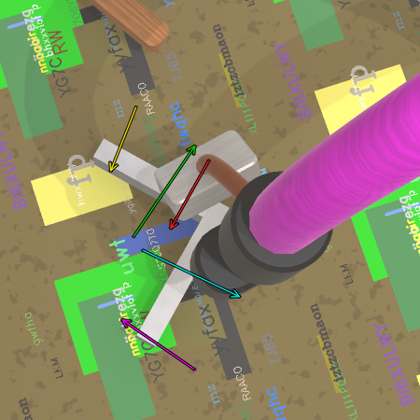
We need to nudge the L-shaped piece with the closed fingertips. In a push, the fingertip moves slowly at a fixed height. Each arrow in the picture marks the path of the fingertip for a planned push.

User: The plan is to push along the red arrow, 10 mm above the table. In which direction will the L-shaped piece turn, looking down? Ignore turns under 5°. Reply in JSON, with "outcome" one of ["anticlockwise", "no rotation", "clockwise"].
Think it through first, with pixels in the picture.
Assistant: The push goes from (208, 160) to (170, 228).
In the picture, it goes mostly down.
The center of mass is at (169, 232).
The push's line passes through the center of mass.
Pushing down, through the center of mass, slides it with almost no turn.
Answer: {"outcome": "no rotation"}
